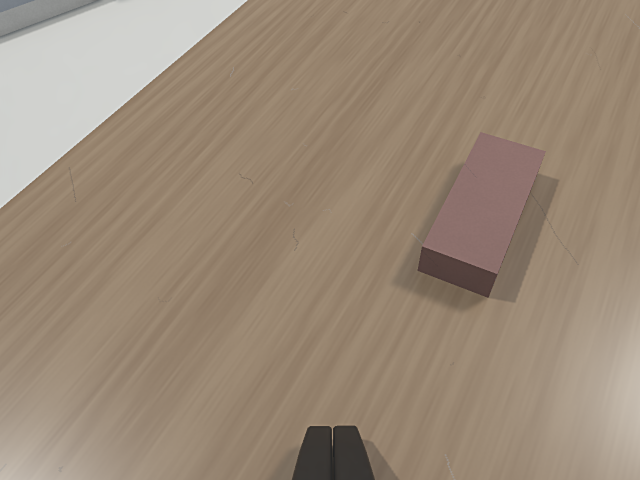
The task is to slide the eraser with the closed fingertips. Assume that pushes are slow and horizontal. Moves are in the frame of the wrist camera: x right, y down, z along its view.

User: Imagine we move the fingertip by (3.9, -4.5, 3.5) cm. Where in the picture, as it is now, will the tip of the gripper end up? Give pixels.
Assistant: (455, 255)

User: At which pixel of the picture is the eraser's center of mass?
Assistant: (484, 208)

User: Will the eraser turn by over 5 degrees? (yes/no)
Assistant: no
